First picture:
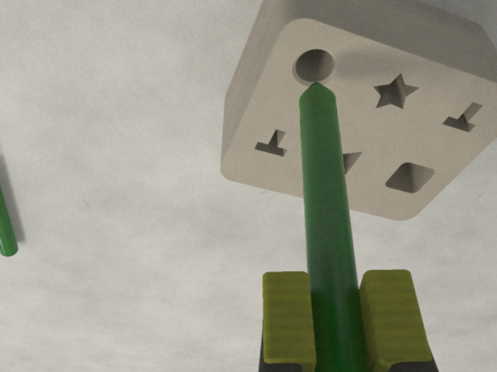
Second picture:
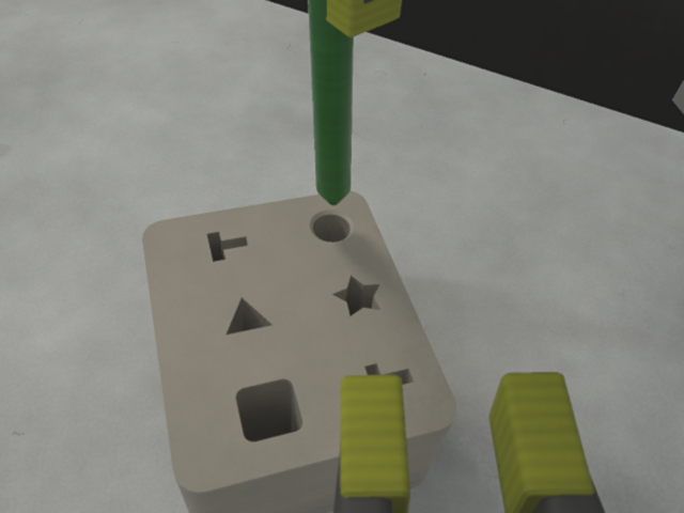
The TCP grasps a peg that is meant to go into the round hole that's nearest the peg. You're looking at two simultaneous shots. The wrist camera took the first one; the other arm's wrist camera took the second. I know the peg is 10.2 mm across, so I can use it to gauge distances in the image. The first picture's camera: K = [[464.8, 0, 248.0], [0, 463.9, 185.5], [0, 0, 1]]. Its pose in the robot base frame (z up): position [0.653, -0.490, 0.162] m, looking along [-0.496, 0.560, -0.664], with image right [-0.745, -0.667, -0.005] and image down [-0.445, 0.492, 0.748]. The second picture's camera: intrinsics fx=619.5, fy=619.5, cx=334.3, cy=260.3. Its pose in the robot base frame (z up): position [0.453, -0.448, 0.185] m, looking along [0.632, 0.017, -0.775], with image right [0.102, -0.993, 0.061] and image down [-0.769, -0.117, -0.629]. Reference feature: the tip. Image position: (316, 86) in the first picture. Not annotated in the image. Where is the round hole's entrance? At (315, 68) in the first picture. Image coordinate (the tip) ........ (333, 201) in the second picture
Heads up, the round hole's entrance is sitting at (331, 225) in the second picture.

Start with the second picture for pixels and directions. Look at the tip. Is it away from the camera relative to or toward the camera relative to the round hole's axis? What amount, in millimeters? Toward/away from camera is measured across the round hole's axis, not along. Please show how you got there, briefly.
The second picture: tip at (333, 201), round hole at (331, 225)
The first picture: tip at (316, 86), round hole at (315, 68)
Let g be the gap along the axis, d the offset away from the second picture's camera, and s the offset to the right in the second picture
s ≈ 0.0 mm
In the second picture it looks 7.3 mm out along the axis: 0.67 g + 0.74 d = 7.3
In the first picture it looks 5.2 mm out along the axis: 0.57 g - 0.65 d - 0.49 s = 5.2
Solving: g = 10.0 mm, d = 0.8 mm
Answer: away, 0.8 mm

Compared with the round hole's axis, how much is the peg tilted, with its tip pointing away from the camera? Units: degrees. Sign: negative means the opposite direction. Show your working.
If it were straight, the peg would be seen about 45° from end-on
It's seen about 44° from end-on
Its back end leans 45 - 44 = 1° toward the camera, so its tip points away from the camera
Answer: +1

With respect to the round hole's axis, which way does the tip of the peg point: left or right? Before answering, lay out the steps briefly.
Tip at (333, 201)
50 mm back along its center line: (331, 55)
If it were straight, that would be at (346, 54)
The difference has a component of 14.2 px left
At about 4.2 px/mm, that's 14.2 / 4.2 = 3.4 mm
Its back end leans asin(3.4 / 50) = 4° that way, so its tip points right
Answer: right
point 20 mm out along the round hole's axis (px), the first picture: (321, 110)
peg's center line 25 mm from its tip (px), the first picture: (321, 151)
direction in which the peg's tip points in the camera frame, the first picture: [0.03, -0.79, 0.61]
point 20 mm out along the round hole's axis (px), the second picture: (335, 179)
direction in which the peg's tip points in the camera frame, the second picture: [0.01, 0.62, 0.78]
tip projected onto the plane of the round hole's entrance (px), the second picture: (331, 223)
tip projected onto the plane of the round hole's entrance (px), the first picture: (313, 66)

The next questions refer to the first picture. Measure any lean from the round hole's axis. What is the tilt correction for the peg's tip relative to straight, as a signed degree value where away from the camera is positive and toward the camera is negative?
+3°

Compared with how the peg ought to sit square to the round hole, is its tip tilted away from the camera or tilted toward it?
Toward it
